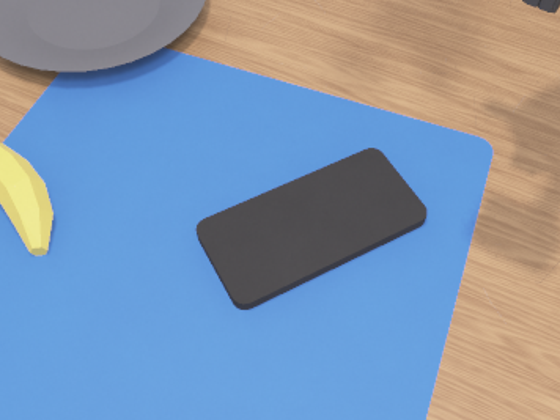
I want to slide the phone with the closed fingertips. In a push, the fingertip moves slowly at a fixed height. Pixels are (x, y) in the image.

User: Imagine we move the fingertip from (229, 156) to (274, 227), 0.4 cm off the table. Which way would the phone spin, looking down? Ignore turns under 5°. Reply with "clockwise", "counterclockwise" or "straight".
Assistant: counterclockwise
